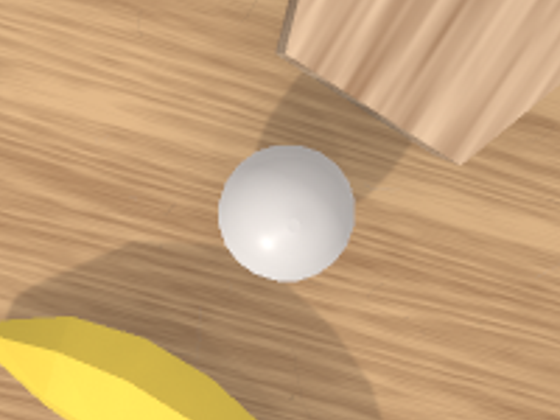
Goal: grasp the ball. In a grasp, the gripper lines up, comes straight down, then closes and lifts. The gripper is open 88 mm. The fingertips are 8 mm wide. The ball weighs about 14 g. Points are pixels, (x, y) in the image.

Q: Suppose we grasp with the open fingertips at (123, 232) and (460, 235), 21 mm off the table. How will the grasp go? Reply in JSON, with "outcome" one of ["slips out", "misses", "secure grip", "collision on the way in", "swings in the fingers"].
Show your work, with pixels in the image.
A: Way in: clear.
The fingers overlap it by 15 mm from their tips.
Width at the pads: 34 mm
Once gripped, the pads press on it about 10° from head-on.
Weight: about 14 g
Center of mass: (286, 213), 5 mm horizontally from the middle of where it's gripped
The pads can hold that.
Answer: {"outcome": "secure grip"}
